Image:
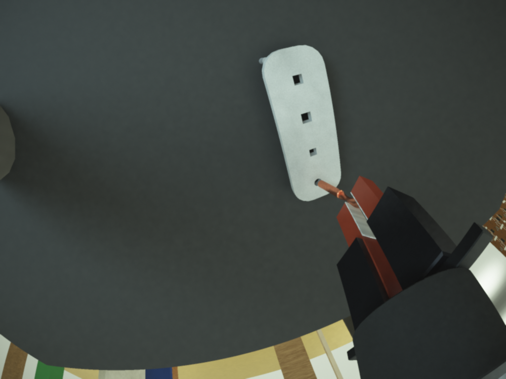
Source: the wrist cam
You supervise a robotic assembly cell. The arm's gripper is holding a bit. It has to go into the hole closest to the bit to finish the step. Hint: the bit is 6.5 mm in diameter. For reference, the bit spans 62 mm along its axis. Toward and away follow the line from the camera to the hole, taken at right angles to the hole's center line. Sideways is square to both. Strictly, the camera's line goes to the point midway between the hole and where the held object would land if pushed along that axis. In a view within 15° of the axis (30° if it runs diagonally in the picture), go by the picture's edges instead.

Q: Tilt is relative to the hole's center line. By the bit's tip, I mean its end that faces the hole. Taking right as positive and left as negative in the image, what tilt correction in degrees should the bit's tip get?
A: 12°
